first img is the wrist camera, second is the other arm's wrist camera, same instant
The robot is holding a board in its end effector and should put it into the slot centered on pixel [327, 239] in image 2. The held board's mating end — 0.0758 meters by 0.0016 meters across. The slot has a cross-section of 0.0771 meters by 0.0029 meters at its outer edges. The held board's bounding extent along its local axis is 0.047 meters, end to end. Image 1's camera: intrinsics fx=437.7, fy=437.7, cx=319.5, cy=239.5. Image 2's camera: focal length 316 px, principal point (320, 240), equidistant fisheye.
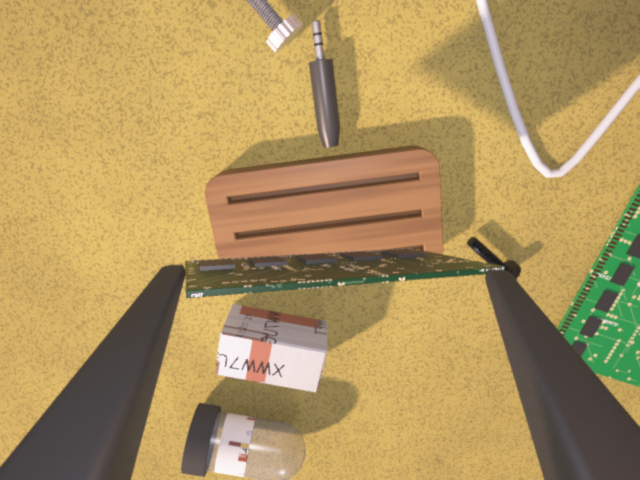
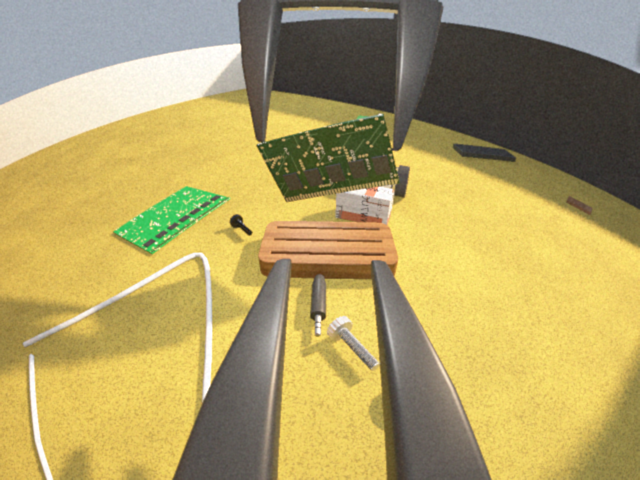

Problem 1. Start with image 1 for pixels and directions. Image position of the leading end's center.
(306, 256)

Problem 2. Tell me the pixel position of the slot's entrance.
(327, 224)

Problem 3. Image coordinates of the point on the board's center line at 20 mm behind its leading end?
(325, 264)

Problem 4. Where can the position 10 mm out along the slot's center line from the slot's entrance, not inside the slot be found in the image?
(328, 232)

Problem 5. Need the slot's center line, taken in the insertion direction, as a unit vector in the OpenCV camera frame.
[0.00, -0.31, 0.95]

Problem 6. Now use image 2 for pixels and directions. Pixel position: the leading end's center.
(340, 192)

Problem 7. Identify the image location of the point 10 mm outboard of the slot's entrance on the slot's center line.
(328, 228)

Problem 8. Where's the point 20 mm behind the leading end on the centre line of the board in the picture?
(330, 167)

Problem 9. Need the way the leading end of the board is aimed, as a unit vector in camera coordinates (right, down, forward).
[0.32, 0.65, 0.68]

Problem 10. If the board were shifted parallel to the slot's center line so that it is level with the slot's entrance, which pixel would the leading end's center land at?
(338, 241)

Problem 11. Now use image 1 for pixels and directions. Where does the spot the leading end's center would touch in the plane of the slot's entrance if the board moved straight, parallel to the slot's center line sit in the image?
(309, 223)

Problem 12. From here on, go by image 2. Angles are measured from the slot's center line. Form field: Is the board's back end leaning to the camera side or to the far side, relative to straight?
The back end leans 12° to the camera side.

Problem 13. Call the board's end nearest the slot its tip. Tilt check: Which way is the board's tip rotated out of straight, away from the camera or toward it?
The tip is rotated 12° away from the camera.

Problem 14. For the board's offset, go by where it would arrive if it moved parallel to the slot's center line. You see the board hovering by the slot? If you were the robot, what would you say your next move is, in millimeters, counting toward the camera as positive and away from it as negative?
-1.2 mm

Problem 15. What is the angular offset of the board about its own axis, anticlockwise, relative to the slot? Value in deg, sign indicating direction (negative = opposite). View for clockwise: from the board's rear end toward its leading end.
-8

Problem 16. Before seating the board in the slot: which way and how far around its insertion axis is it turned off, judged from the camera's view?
clockwise 8°

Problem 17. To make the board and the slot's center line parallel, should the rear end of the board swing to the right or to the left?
Right

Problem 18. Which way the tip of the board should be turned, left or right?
It should be turned to the left.

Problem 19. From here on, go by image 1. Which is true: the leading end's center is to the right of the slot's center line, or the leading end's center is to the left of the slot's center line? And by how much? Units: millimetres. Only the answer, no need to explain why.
Left, 7.3 mm

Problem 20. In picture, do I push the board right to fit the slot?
Yes
